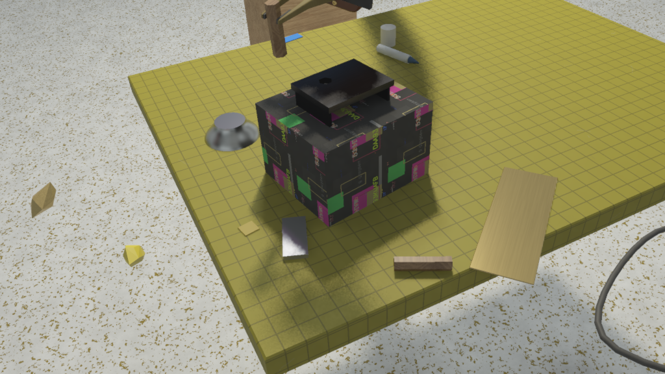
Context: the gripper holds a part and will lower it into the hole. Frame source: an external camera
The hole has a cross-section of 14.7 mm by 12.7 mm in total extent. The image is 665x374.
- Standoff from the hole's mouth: 34 mm
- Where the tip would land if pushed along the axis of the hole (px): (283, 86)

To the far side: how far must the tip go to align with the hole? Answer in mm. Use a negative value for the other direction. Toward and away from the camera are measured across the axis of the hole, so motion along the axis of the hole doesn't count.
5
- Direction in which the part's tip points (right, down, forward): [0.09, 0.76, 0.64]
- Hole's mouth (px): (325, 80)
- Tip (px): (280, 54)
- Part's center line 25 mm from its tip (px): (276, 30)

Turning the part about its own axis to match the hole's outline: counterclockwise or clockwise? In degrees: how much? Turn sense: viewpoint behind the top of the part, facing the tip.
Can't tell exactly from this view: probably between 46.0 degrees clockwise and 13.0 degrees clockwise. I'd look again from closer, or from another side.

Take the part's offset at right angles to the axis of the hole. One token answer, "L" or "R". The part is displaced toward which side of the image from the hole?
L

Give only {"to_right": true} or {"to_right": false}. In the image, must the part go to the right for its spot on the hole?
{"to_right": true}
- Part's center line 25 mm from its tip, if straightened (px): (277, 29)
